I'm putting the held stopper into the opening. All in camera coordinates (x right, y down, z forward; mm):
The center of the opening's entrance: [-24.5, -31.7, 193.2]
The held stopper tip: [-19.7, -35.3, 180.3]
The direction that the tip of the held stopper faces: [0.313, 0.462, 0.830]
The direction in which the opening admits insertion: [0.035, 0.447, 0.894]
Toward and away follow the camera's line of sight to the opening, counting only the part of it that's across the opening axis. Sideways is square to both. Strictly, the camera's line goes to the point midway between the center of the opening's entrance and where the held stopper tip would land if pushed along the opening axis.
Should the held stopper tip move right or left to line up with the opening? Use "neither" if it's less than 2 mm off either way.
left

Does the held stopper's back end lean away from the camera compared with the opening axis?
yes

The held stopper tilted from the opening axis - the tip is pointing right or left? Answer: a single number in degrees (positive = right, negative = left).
15

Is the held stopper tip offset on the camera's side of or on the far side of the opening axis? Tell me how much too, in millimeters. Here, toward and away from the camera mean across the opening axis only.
3.7 mm to the camera's side
